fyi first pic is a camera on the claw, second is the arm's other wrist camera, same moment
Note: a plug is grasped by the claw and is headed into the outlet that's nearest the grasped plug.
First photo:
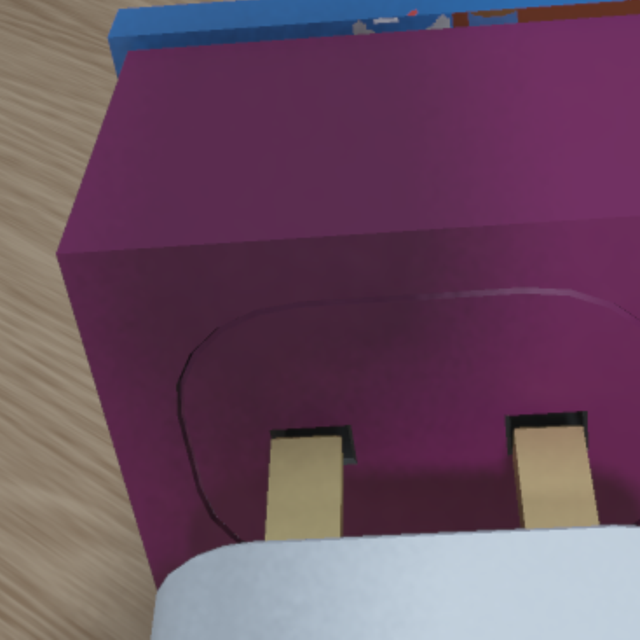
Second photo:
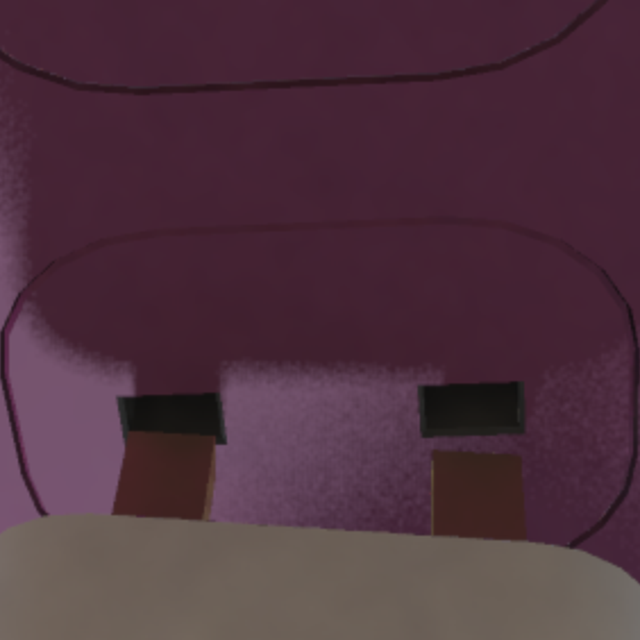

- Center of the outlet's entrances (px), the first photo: (430, 440)
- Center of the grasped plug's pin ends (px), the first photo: (427, 442)
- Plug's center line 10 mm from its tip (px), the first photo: (432, 542)
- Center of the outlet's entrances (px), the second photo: (321, 415)
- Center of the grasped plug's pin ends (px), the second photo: (323, 458)
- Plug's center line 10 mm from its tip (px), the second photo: (315, 571)
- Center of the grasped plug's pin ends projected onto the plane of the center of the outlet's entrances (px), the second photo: (323, 435)
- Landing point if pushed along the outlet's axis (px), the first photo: (427, 424)
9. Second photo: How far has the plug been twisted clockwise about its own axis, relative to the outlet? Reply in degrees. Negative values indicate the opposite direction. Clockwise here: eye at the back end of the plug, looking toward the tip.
4.8
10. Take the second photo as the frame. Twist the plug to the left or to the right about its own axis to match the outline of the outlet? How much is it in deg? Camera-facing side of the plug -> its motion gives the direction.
4.8° left
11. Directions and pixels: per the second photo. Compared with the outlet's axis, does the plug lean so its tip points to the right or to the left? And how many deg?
2.8° right
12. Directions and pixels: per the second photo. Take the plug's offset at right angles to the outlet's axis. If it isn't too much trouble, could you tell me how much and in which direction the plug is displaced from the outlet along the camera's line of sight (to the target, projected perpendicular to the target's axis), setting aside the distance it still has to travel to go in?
2.1 mm away from the camera
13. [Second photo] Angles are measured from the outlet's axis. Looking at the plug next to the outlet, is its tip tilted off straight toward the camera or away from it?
Its tip is tilted off away from the camera.
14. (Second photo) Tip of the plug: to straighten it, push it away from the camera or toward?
Toward
